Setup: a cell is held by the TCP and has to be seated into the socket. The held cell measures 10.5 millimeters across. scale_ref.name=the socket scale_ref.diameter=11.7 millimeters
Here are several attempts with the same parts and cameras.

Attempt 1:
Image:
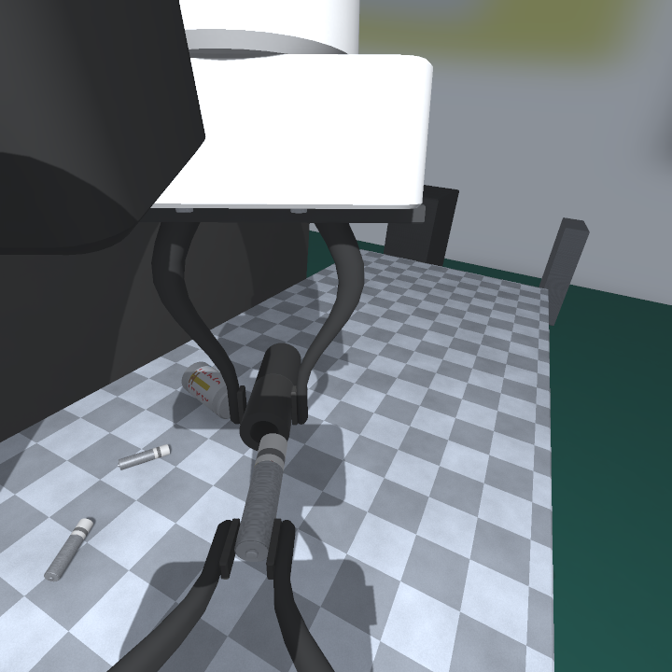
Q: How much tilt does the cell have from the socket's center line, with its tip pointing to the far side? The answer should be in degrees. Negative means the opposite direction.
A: -3
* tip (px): (274, 442)
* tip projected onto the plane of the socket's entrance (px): (276, 433)
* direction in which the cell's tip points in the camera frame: [0.01, -0.48, 0.88]

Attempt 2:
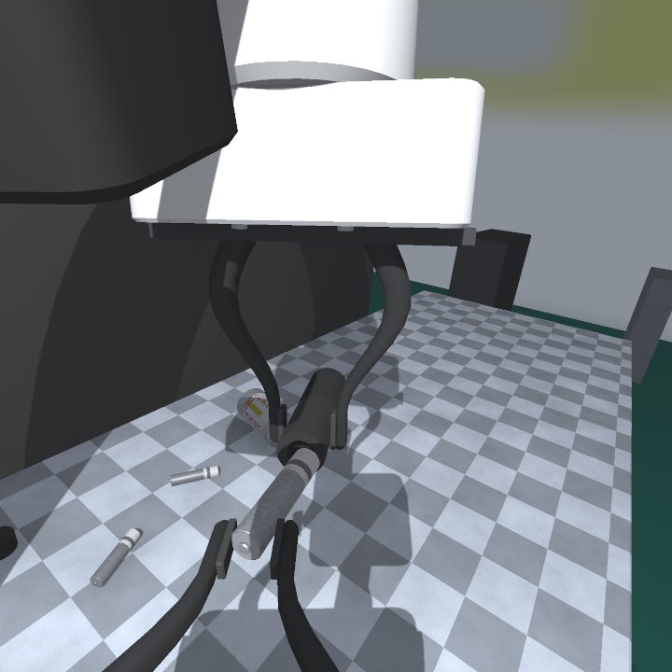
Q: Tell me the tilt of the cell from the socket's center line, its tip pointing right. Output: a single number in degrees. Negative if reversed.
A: 10
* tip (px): (307, 459)
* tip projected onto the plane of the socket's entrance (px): (308, 456)
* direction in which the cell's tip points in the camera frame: [0.34, -0.29, 0.89]

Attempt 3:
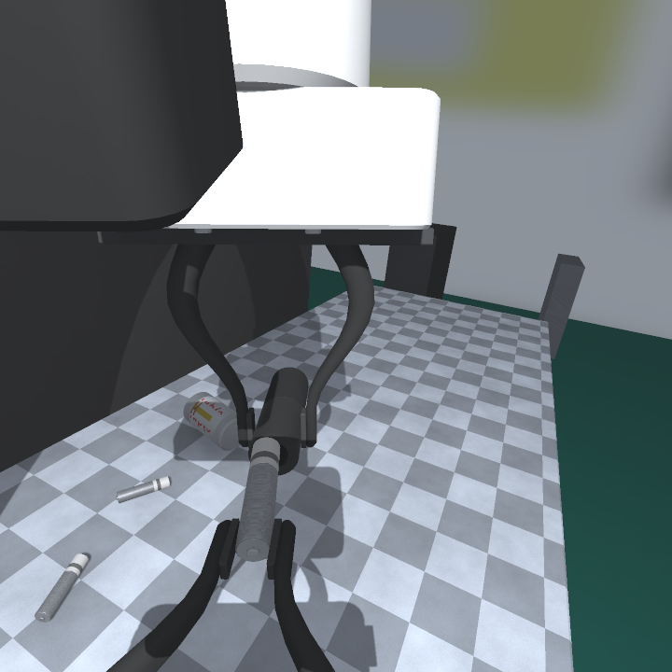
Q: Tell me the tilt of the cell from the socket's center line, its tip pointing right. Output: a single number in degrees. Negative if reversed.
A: -5
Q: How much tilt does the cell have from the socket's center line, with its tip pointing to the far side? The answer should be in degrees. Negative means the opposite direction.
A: -4
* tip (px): (266, 447)
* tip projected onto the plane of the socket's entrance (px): (266, 446)
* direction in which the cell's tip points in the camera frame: [-0.07, -0.42, 0.90]

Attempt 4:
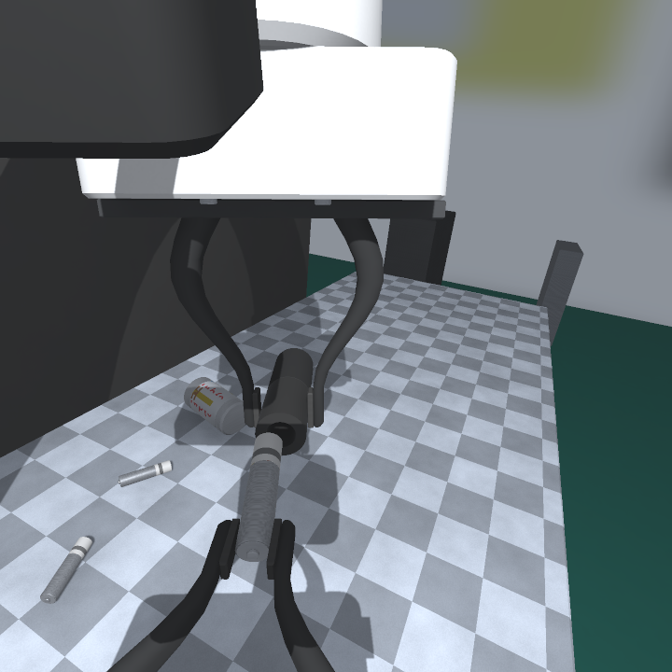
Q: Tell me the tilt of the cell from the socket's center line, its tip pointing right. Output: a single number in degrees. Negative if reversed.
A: -4
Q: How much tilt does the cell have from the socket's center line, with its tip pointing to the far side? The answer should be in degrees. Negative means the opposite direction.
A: -7
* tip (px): (268, 442)
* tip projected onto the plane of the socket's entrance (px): (269, 438)
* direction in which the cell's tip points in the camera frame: [-0.04, -0.49, 0.87]

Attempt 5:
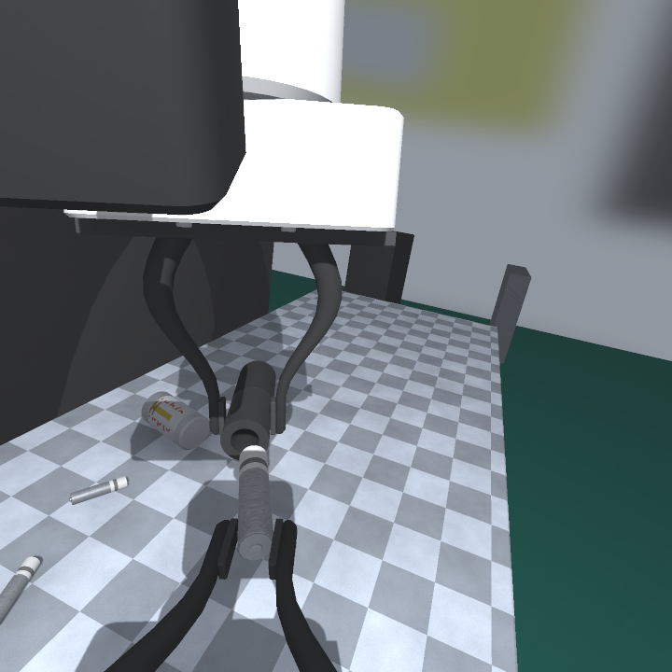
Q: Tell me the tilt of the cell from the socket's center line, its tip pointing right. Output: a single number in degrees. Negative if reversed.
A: -6
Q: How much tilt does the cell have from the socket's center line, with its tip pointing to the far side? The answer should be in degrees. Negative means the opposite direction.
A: 2
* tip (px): (253, 456)
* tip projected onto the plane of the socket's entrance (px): (255, 440)
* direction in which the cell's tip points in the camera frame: [-0.21, -0.31, 0.93]
